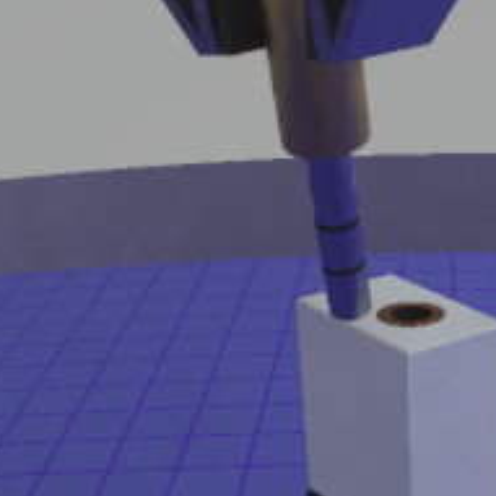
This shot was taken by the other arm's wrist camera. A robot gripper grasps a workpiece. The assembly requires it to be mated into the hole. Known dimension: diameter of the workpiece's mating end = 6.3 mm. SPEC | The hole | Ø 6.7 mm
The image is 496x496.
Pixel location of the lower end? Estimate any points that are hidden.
(350, 312)
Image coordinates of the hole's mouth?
(410, 314)
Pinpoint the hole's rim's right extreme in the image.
(432, 313)
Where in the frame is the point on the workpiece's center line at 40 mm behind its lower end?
(317, 71)
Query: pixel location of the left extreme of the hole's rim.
(389, 315)
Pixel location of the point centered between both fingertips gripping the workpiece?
(313, 48)
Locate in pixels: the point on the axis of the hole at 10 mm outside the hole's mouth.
(409, 253)
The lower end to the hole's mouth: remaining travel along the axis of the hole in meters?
0.004 m
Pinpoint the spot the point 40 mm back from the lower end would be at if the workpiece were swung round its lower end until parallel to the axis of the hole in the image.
(339, 44)
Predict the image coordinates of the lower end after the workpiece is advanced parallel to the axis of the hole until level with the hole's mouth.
(351, 334)
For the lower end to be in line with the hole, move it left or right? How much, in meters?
right, 0.009 m
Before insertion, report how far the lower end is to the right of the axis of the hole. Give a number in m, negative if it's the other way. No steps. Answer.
-0.009
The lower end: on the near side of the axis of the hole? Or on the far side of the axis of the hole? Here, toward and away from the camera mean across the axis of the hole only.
near side
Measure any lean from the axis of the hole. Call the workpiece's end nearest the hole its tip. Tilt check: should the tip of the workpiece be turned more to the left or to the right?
left
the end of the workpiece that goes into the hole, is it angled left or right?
right
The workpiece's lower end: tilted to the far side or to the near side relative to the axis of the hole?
far side
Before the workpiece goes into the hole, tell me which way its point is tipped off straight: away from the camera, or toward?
Away
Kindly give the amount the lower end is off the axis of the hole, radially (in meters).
0.012 m
